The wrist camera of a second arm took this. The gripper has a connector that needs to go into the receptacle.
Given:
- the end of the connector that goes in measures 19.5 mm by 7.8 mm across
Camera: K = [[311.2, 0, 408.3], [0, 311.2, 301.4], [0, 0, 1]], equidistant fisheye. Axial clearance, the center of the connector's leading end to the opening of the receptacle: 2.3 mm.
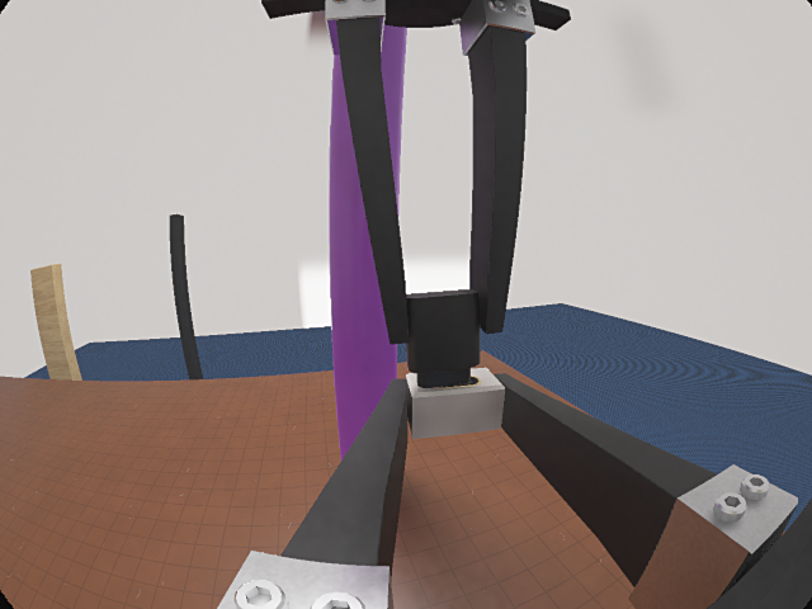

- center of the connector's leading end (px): [444, 382]
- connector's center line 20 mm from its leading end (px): [442, 328]
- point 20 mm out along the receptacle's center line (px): [454, 331]
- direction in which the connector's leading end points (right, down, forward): [0.07, 0.98, 0.17]
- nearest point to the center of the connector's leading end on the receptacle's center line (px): [453, 376]
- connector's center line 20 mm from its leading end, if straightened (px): [445, 328]
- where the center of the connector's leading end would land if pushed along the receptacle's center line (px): [443, 387]
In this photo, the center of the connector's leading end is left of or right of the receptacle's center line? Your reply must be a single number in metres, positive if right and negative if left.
-0.0033
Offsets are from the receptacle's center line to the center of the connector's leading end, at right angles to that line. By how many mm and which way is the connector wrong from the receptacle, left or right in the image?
3.3 mm left
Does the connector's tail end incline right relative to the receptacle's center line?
no
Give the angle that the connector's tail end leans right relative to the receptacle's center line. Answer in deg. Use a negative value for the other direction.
-3
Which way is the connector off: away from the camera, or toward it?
toward
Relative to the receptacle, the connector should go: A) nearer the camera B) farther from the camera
B
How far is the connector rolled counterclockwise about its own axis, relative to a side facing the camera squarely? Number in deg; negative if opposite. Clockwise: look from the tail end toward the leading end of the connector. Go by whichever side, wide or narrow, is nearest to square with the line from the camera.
12
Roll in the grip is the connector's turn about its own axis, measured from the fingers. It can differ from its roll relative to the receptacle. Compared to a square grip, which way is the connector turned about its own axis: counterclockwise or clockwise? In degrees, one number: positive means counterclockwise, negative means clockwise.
0
